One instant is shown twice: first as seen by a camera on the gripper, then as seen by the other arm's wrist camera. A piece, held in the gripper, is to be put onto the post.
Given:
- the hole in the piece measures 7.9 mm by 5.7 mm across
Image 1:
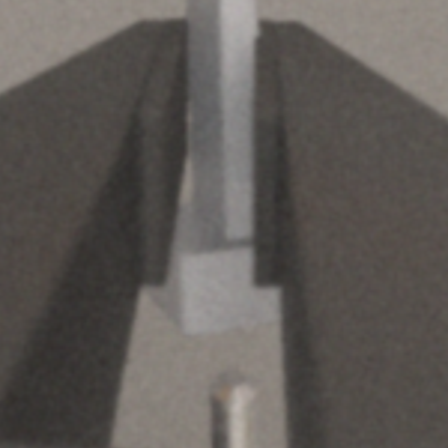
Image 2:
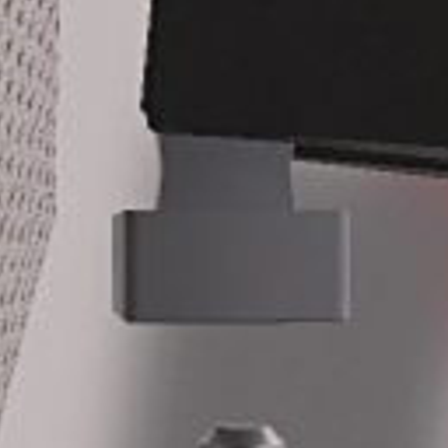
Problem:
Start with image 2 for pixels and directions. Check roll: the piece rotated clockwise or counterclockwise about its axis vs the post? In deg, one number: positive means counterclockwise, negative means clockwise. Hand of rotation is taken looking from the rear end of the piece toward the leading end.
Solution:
+11
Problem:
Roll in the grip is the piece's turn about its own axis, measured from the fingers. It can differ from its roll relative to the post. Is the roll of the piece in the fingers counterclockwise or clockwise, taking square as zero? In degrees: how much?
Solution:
21 degrees counterclockwise
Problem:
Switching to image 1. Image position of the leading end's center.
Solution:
[227, 298]
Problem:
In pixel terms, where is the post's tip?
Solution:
[232, 378]
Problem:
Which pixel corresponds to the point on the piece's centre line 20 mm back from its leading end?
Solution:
[222, 121]
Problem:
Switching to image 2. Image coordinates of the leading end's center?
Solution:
[224, 318]
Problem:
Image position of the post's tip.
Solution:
[242, 426]
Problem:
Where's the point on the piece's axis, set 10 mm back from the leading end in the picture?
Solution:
[224, 199]
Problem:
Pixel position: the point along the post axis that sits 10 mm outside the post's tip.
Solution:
[242, 307]
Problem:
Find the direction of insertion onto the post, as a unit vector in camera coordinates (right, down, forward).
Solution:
[0.00, 1.00, 0.04]
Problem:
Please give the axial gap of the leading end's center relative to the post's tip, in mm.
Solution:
9
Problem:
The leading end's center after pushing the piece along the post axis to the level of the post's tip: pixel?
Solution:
[224, 426]
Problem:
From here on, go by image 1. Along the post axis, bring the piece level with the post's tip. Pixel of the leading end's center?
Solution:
[229, 372]
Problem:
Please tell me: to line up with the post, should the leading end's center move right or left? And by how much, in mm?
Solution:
0 mm
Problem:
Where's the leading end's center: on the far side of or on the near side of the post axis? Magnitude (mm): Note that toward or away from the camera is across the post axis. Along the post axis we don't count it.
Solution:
1 mm to the far side
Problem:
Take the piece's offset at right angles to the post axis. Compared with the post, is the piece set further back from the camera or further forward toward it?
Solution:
Further back
